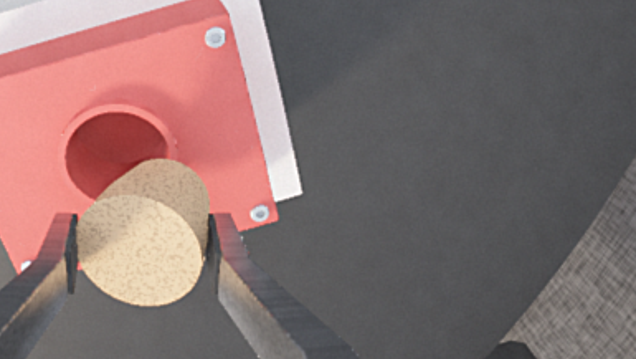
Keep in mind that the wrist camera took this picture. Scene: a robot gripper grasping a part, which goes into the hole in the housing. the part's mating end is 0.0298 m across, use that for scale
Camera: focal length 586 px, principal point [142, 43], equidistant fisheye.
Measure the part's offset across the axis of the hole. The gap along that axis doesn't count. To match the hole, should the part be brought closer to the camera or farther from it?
Closer
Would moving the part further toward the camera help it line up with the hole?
Yes
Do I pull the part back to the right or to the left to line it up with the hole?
left
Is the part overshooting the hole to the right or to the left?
right
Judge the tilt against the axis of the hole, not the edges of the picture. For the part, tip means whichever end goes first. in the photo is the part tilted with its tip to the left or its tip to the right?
right
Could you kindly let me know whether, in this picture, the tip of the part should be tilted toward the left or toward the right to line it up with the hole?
The tip should be tilted toward the left.
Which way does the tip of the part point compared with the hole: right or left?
Right
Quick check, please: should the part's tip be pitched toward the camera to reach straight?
Yes
